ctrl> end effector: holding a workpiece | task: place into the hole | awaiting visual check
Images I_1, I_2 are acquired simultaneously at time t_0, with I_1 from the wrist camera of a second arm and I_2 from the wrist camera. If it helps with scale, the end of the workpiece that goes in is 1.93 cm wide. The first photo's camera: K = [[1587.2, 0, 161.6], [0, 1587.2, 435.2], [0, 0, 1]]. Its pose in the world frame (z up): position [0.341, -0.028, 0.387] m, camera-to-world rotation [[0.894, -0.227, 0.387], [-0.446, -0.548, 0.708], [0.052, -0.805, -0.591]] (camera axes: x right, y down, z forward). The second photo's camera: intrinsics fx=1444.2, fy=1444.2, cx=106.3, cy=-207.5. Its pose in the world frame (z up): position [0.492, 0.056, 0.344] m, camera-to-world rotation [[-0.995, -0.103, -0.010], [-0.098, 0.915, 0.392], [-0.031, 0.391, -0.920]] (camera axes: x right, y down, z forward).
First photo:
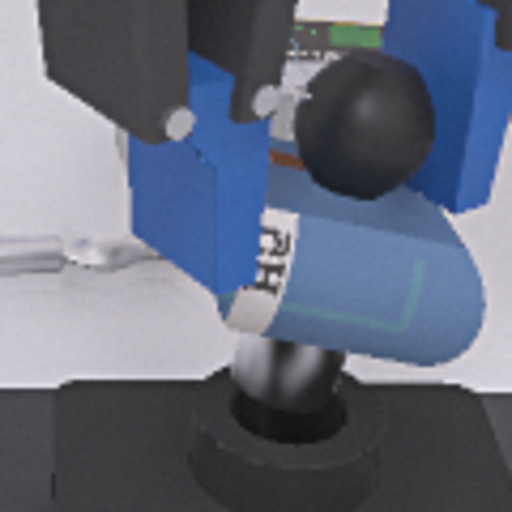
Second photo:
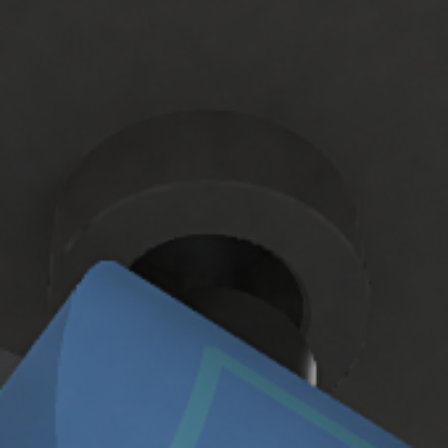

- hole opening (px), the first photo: [289, 408]
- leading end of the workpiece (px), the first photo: [280, 387]
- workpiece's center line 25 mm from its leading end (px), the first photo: [320, 261]
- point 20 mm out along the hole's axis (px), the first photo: [301, 314]
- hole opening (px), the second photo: [208, 314]
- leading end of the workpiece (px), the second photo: [226, 355]
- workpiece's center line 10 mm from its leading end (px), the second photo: [206, 428]
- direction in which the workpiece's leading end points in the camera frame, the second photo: [0.27, -0.39, 0.88]
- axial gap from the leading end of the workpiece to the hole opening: 4.5 mm
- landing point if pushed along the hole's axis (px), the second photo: [224, 323]
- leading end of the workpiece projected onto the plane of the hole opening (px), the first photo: [277, 407]
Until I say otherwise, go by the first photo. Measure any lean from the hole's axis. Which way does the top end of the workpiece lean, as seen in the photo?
Right
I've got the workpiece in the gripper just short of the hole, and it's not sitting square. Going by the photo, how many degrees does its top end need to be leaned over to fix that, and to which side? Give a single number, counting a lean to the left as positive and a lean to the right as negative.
10°
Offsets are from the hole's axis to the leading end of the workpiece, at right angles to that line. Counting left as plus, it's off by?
2.2 mm
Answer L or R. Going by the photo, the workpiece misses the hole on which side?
L
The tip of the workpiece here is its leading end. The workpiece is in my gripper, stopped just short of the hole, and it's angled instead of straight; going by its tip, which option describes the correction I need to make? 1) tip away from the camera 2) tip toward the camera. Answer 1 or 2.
1
